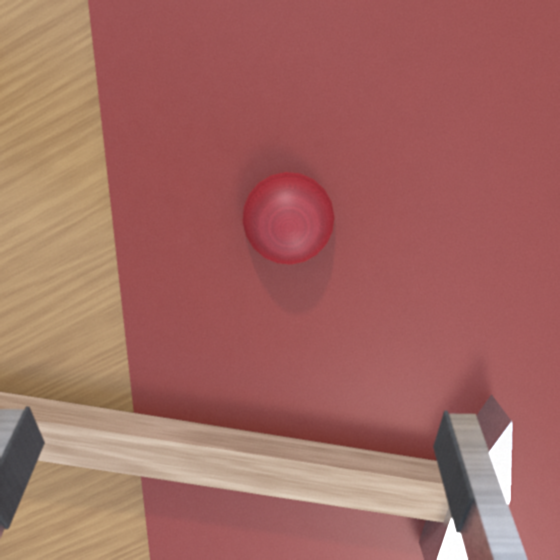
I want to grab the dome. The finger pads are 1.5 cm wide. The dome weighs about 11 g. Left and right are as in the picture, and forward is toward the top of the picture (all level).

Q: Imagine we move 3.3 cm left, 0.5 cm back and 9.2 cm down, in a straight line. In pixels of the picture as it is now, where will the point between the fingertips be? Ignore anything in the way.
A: (177, 315)

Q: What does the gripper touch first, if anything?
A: Nothing
